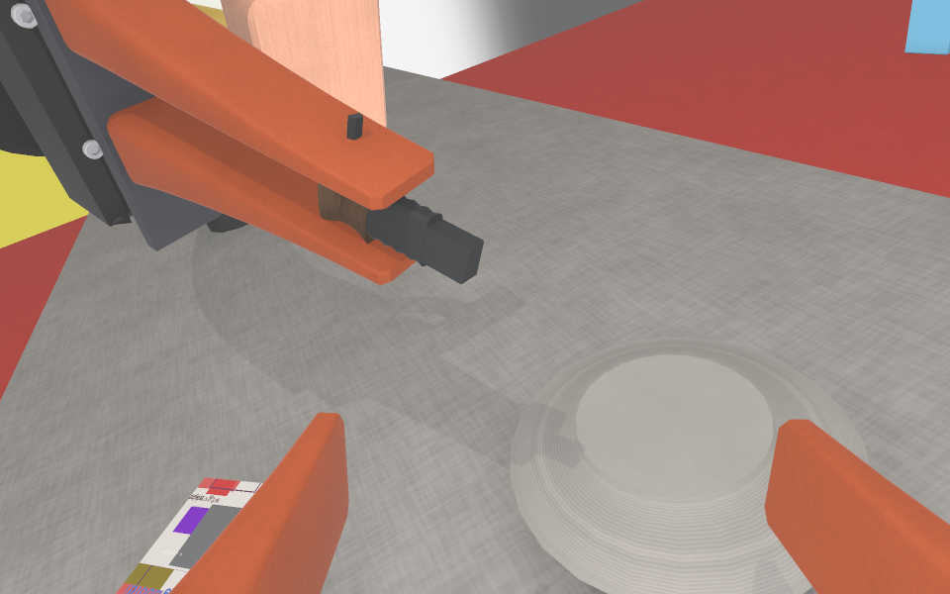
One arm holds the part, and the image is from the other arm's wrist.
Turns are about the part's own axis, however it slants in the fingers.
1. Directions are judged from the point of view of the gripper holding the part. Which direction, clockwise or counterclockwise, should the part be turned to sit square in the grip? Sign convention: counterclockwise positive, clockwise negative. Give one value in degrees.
-12.8
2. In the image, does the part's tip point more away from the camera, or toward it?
Toward
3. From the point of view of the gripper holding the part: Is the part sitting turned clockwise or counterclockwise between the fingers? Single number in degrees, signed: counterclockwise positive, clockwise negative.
12.8
